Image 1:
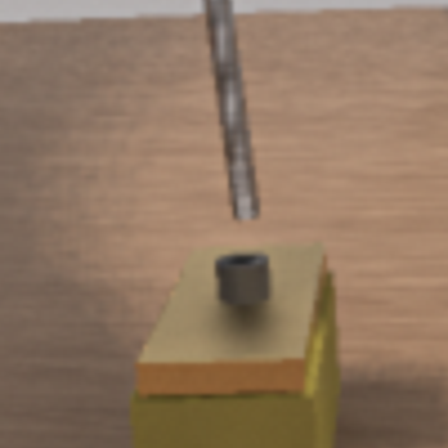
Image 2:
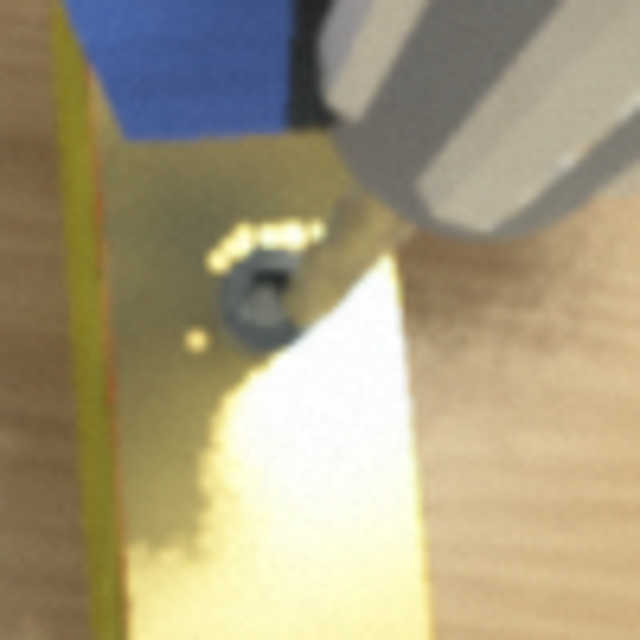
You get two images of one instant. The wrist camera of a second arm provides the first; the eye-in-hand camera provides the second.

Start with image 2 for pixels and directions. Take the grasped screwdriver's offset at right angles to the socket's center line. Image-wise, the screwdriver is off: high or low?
Low

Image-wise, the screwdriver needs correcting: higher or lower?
Higher

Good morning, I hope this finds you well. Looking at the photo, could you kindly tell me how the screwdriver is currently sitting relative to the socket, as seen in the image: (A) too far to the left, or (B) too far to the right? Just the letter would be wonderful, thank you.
B

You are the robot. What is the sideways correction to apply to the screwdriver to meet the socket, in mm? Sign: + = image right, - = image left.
-1.8 mm

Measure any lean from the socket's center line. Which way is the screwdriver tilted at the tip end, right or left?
Right
